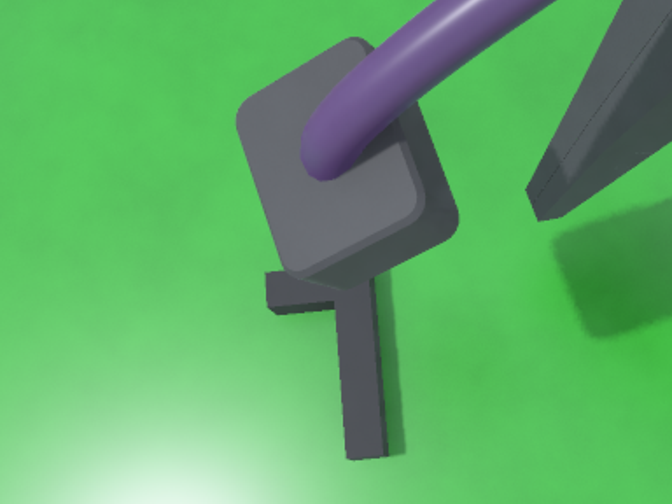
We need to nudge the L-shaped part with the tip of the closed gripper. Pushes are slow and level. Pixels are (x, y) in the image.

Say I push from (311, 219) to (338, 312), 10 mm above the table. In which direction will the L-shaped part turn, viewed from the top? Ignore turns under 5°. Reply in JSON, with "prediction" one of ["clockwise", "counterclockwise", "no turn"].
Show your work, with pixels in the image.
In the image, it goes mostly down.
The center of mass is at (345, 343).
The push's line passes through the center of mass.
Pushing down, through the center of mass, slides it with almost no turn.
Answer: {"prediction": "no turn"}
